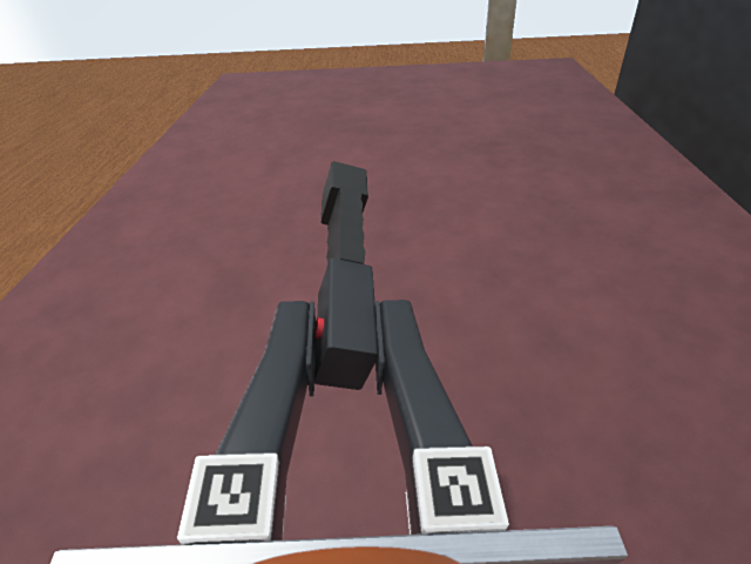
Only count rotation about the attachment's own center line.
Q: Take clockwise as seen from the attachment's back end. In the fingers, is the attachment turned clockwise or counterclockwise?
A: Clockwise
